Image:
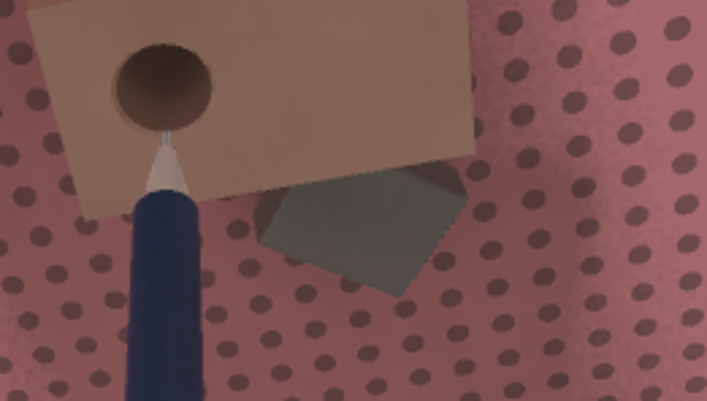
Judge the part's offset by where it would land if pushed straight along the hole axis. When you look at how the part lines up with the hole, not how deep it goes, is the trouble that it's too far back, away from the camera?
Yes
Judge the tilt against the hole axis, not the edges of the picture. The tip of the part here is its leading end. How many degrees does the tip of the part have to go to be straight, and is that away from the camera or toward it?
9°, away from the camera
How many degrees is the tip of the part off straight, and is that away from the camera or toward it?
9°, toward the camera
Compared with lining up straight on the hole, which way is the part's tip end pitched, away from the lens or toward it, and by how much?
Toward the lens, 9°
